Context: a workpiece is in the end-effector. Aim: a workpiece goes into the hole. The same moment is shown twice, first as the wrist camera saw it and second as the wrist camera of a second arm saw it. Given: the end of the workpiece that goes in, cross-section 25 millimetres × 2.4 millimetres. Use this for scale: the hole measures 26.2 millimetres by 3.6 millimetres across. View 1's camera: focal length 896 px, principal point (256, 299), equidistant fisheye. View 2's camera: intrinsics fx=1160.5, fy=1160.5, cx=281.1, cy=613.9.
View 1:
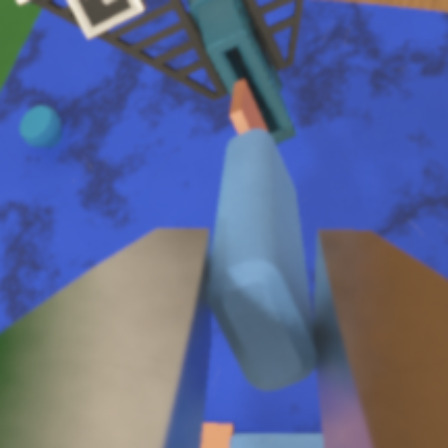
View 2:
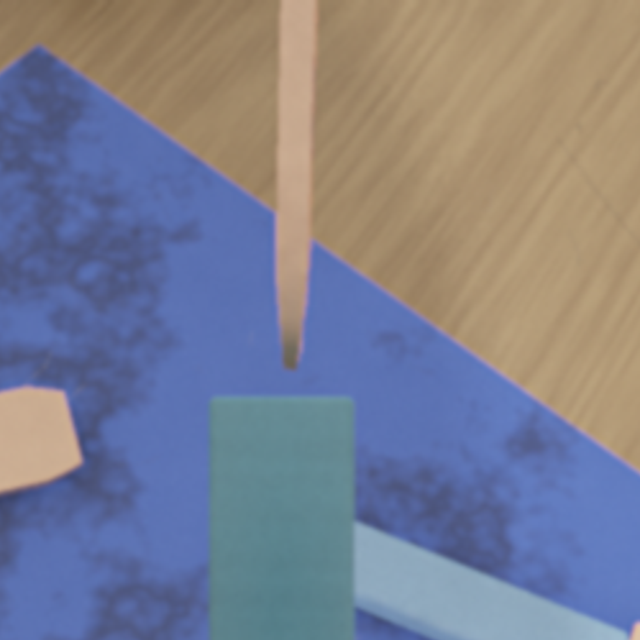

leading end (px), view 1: (261, 122)
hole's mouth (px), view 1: (253, 93)
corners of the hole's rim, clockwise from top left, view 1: (224, 54), (237, 47), (280, 131), (267, 137)
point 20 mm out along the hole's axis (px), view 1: (266, 132)
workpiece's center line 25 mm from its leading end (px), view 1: (261, 146)
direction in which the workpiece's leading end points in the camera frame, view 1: [0.00, -0.40, 0.92]
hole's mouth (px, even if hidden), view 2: (281, 430)
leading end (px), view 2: (292, 356)
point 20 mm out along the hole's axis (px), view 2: (281, 195)
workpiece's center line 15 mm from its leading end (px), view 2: (297, 176)
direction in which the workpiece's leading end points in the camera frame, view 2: [-0.02, 0.95, 0.33]
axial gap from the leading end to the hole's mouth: 7 mm
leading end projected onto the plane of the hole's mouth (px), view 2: (292, 437)
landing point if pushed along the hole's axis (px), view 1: (256, 108)

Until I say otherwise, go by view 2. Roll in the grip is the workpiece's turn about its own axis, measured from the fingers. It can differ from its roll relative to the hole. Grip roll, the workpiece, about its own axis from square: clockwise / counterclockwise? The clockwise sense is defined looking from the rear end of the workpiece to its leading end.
counterclockwise

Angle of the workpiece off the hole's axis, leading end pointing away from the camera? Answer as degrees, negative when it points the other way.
18.5

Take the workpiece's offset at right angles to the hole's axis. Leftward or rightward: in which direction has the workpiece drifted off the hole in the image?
Rightward

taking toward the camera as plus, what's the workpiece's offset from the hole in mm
-4 mm

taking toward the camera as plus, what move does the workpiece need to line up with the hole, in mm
+4 mm

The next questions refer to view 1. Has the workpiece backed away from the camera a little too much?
Yes
